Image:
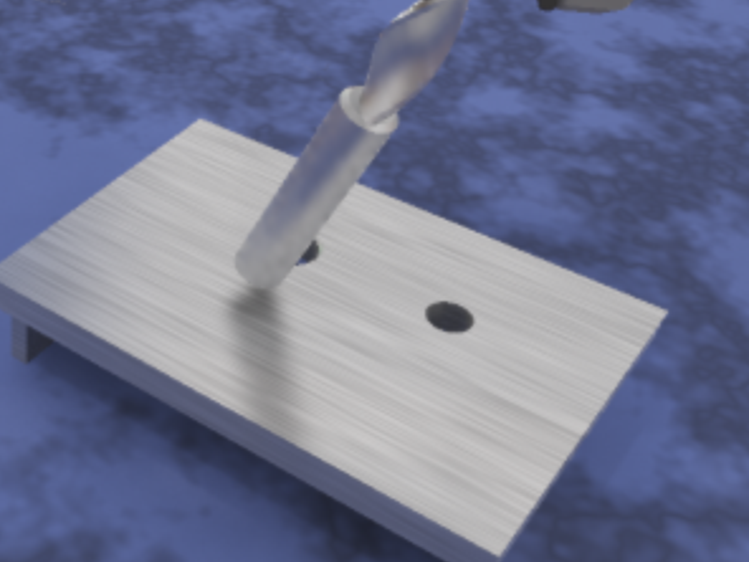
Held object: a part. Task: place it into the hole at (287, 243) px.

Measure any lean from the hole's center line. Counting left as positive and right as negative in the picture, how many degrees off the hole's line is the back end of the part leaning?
-18°

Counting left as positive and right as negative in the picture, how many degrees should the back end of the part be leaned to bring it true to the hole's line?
18°

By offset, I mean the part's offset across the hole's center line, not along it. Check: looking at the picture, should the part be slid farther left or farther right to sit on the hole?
Farther right

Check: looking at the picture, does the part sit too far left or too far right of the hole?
Too far left

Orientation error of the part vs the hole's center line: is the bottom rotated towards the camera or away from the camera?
away

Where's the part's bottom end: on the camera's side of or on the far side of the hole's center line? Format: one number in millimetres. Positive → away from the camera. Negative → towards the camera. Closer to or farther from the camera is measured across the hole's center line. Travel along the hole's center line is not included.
-11.4

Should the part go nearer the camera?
No
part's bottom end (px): (257,270)
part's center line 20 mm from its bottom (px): (323,175)
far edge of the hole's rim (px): (290,225)
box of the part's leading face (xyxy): [236, 253, 277, 287]
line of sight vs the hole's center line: 54°
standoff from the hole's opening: 2.8 mm
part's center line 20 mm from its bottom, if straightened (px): (278,151)
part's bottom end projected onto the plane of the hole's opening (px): (254,285)
